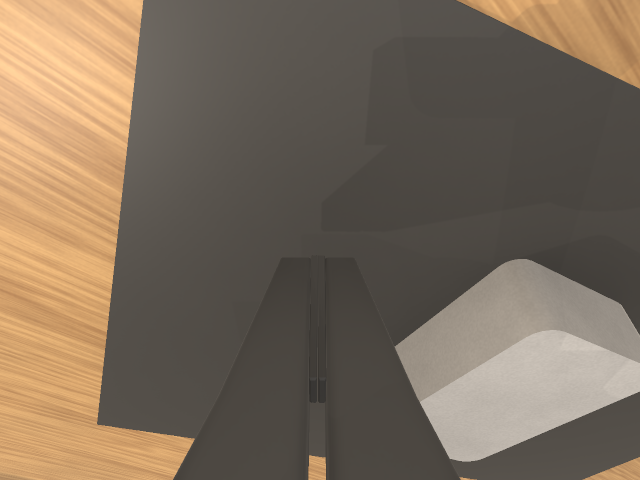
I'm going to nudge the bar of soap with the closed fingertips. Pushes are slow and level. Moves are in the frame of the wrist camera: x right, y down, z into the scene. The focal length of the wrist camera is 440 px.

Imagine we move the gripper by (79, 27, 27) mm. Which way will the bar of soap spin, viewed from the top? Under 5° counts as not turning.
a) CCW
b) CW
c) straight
b

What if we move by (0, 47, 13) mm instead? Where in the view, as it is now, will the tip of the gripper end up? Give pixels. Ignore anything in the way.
(318, 441)

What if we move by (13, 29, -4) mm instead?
(375, 396)

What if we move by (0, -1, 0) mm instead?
(318, 265)
